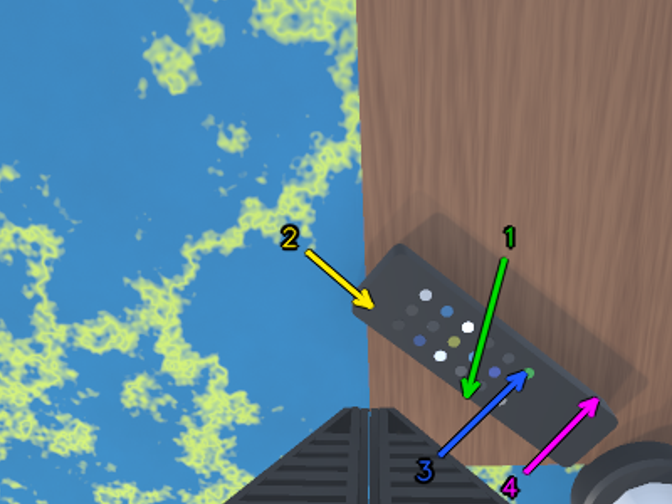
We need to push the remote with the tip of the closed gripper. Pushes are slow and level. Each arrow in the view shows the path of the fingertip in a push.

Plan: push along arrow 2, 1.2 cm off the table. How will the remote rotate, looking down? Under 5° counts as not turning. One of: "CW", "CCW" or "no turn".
no turn
